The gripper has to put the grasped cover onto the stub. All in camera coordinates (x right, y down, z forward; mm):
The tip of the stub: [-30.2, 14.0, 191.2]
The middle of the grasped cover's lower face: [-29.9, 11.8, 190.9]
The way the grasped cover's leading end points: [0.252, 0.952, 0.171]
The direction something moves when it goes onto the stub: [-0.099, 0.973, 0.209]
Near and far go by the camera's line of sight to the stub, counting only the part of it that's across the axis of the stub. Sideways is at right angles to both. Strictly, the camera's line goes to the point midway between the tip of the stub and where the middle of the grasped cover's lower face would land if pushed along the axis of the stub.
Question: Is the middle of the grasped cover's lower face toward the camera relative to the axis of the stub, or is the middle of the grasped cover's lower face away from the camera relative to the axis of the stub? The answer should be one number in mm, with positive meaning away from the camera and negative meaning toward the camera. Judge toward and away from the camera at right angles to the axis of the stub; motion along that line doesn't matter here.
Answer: 0
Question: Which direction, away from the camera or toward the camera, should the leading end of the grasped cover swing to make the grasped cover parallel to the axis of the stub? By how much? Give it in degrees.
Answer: Away, 4.8°
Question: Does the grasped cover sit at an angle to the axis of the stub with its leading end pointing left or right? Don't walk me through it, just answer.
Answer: Right
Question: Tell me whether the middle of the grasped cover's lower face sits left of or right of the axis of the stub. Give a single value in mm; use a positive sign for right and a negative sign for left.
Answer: 0
